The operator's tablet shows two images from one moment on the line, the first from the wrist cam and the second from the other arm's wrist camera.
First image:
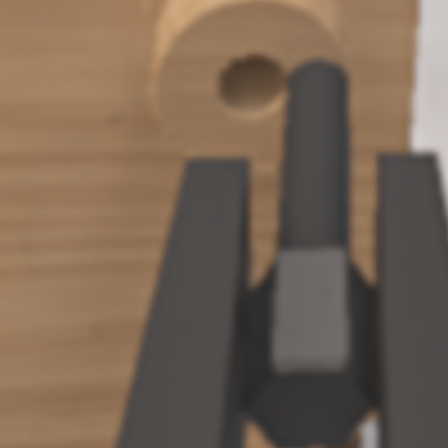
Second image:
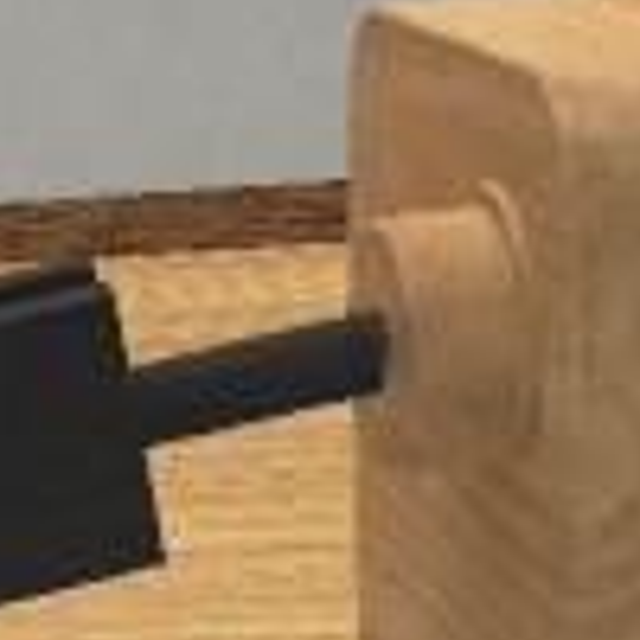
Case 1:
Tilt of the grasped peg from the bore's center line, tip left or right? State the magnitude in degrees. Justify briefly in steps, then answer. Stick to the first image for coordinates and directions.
Tip at (318, 85)
30 mm back along its center line: (310, 368)
If it were straight, that would be at (345, 324)
The difference has a component of 37.6 px left
At about 13.04 px/mm, that's 37.6 / 13.04 = 2.9 mm
Its tail end leans asin(2.9 / 30) = 6° that way, so its tip points right
Answer: 6 degrees right
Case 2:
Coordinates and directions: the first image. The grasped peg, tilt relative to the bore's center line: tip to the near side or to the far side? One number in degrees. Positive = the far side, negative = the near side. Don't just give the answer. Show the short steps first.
Tip at (318, 85)
30 mm back along its center line: (310, 368)
If it were straight, that would be at (345, 324)
The difference has a component of 42.6 px to the far side
At about 11.04 px/mm, that's 42.6 / 11.04 = 3.9 mm
Its tail end leans asin(3.9 / 30) = 7° that way, so its tip points to the near side
Answer: -7
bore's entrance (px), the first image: (251, 85)
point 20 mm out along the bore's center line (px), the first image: (254, 227)
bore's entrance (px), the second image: (378, 348)
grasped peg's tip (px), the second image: (372, 351)
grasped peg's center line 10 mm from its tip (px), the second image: (250, 380)
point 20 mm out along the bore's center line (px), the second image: (139, 376)
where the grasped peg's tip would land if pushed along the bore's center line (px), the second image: (400, 348)
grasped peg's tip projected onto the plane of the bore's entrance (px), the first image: (316, 71)
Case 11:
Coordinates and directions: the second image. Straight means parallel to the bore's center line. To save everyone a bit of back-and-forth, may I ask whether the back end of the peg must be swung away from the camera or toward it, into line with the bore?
Toward
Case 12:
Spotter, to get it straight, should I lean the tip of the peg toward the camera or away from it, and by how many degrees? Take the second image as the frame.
Away from the camera, 6°
